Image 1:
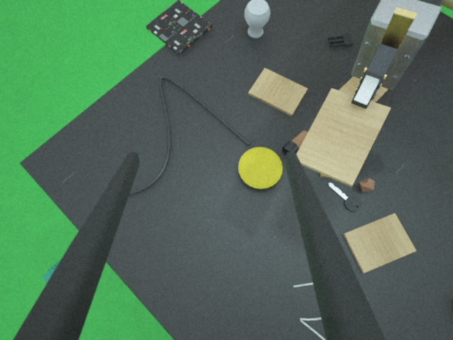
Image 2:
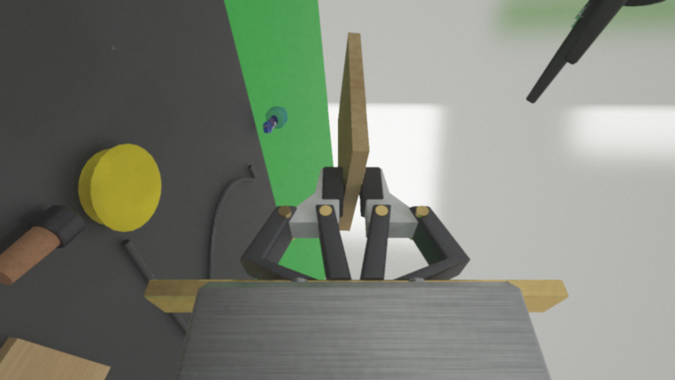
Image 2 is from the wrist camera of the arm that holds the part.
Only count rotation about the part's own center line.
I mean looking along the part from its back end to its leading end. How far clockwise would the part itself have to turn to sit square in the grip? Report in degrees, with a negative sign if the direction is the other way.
-5.4
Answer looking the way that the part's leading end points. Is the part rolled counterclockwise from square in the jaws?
no
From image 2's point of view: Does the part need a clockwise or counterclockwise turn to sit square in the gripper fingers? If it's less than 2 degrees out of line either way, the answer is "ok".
counterclockwise
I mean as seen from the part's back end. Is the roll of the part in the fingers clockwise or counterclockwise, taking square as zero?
clockwise
